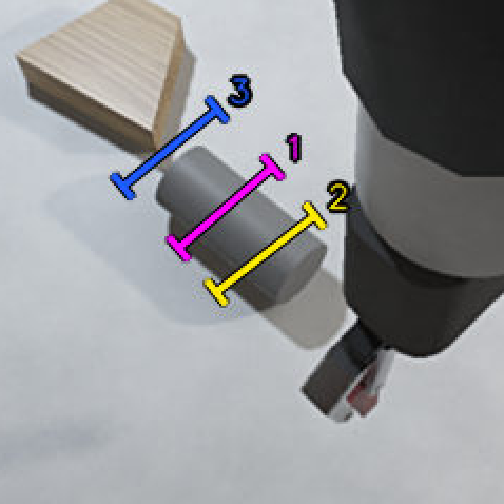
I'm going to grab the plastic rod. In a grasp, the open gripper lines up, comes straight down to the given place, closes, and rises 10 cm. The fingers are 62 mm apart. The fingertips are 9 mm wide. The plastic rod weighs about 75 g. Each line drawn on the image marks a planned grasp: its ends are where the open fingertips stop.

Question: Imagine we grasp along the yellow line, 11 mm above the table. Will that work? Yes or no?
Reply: Yes
